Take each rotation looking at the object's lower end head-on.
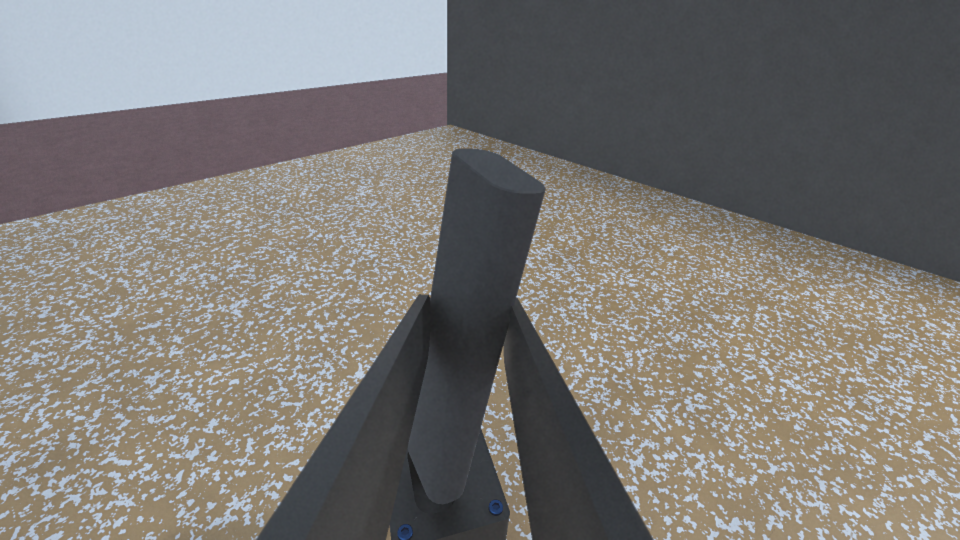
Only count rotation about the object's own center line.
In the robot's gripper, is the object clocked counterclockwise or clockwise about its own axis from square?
Clockwise
